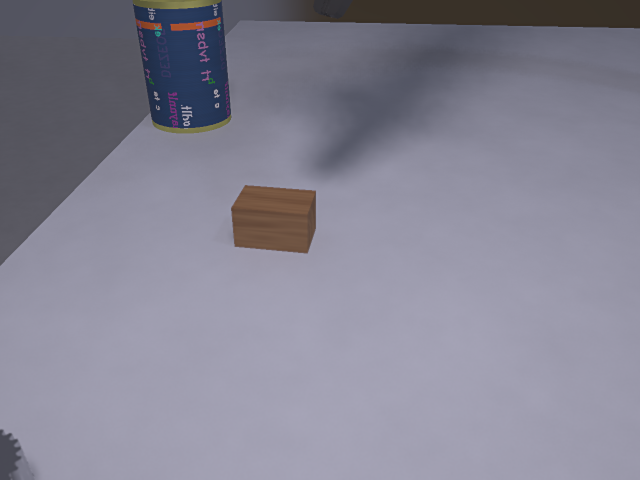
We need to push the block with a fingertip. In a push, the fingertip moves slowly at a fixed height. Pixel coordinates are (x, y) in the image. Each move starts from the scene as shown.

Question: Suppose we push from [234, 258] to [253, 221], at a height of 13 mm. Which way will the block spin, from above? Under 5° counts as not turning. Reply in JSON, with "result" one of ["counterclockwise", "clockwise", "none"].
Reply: {"result": "clockwise"}

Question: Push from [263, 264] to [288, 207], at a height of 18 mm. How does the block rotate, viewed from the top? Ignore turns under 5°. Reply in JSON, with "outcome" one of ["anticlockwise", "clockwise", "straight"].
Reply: {"outcome": "anticlockwise"}

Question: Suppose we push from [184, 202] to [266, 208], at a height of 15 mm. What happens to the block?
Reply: It slides, and turns clockwise by about 30° (seen from above).
